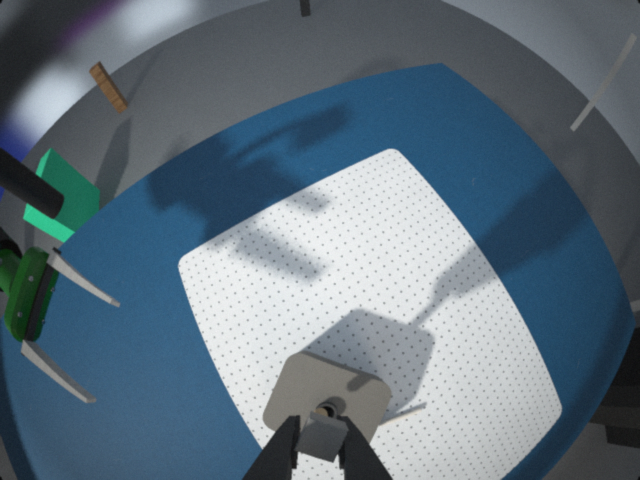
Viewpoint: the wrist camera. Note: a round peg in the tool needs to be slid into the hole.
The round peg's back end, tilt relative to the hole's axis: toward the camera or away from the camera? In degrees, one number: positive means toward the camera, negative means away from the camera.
+6.0

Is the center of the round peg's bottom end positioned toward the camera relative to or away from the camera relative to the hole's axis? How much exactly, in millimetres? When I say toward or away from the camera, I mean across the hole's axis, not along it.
Toward, 3 mm

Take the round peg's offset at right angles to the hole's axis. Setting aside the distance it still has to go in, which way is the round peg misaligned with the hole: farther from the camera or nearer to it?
Nearer

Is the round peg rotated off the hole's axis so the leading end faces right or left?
Left

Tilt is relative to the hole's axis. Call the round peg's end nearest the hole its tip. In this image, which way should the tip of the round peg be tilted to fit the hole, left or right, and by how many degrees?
Right, 2.9 degrees

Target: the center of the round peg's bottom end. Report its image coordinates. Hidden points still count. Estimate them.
x=320, y=413

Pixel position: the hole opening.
x=326, y=413

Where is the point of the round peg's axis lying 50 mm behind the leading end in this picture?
x=321, y=432

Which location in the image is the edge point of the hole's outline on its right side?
x=334, y=414

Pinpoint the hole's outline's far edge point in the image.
x=325, y=420

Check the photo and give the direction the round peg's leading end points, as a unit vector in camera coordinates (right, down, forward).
[-0.01, 0.47, 0.89]

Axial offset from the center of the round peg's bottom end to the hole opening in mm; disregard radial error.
Unclear from this far: roughly 0 to 19 mm. A closer look would settle it.

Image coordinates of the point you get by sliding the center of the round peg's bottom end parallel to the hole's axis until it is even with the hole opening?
x=321, y=409
